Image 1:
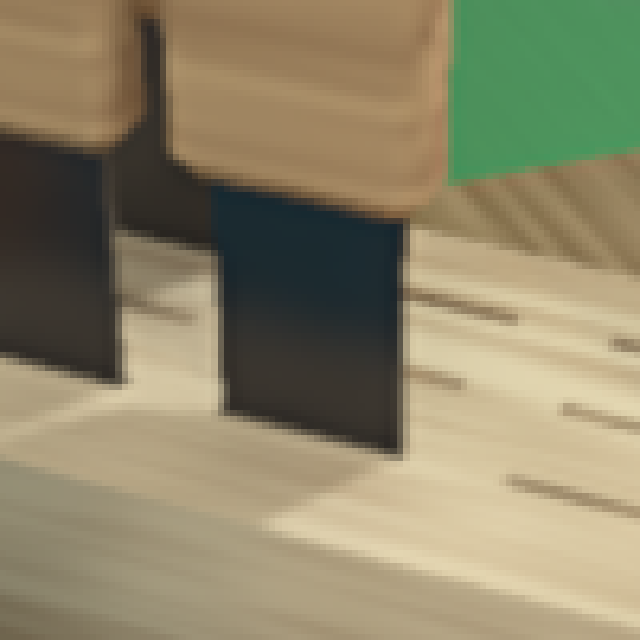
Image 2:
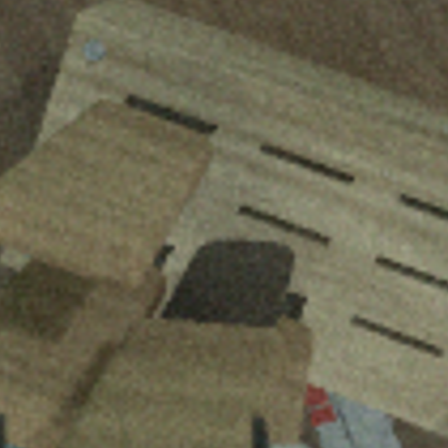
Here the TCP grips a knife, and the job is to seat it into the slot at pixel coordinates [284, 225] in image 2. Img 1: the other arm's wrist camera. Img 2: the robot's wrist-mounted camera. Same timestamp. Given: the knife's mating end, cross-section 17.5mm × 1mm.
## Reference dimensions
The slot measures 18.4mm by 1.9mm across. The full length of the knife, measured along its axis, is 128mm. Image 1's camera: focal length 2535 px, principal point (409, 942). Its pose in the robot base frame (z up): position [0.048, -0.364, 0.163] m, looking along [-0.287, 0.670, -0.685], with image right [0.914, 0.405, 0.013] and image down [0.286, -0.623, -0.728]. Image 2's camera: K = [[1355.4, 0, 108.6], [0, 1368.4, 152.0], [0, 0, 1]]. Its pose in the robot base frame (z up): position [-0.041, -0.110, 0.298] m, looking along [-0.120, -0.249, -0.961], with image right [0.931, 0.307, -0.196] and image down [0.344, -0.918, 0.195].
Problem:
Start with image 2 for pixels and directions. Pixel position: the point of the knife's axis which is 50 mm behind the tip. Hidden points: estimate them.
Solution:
(215, 329)
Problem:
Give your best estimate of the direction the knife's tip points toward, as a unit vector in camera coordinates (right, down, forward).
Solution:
[0.21, -0.19, 0.96]
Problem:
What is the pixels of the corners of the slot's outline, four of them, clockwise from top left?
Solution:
(240, 203), (331, 237), (327, 246), (237, 213)
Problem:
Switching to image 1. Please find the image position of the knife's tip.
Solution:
(316, 209)
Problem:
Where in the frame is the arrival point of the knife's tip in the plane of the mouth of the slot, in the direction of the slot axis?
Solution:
(318, 357)
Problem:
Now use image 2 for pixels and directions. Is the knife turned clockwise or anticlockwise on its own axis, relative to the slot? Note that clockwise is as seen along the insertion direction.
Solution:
Anticlockwise
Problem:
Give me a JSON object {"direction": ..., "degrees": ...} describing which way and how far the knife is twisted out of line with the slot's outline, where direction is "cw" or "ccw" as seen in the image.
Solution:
{"direction": "ccw", "degrees": 17.6}
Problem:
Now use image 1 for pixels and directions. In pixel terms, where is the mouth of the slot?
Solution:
(372, 362)
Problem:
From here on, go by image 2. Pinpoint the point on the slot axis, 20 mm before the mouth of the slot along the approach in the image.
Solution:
(275, 253)
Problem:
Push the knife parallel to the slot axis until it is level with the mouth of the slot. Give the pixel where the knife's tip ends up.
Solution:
(258, 222)
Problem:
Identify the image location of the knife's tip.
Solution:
(251, 241)
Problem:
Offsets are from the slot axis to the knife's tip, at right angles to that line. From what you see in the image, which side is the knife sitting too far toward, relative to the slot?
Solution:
The left
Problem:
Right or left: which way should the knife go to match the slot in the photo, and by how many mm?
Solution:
Right, 5.0 mm
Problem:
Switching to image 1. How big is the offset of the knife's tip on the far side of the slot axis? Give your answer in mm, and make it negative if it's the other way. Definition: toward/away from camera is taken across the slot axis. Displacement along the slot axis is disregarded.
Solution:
0.9
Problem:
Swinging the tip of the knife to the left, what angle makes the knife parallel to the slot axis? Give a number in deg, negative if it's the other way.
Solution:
0.5
